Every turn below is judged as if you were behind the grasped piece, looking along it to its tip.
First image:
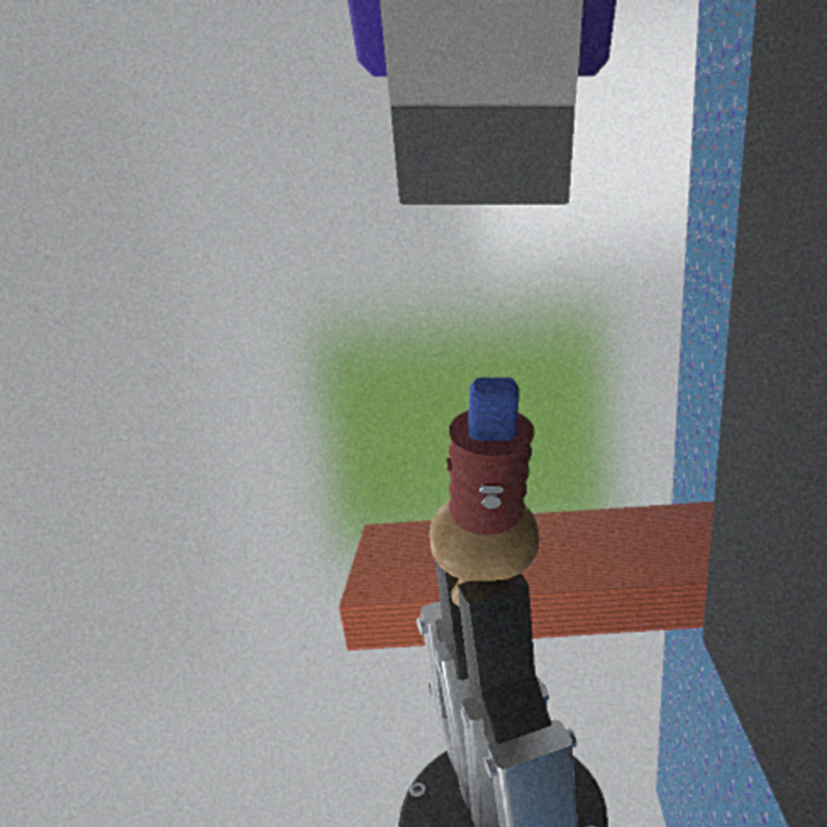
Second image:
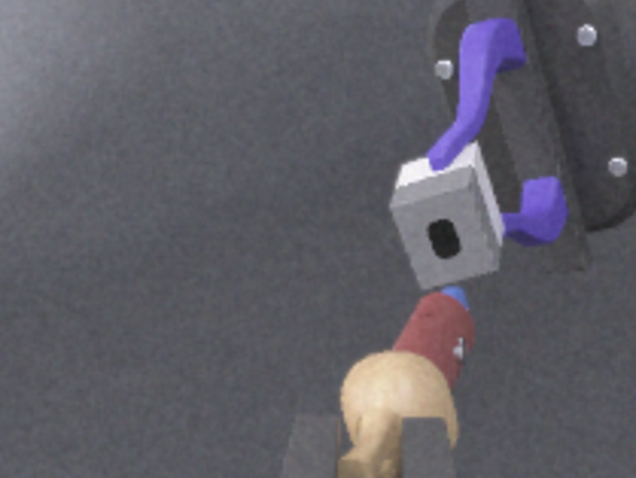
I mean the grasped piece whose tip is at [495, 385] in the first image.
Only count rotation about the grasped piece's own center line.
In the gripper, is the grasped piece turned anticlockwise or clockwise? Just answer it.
anticlockwise
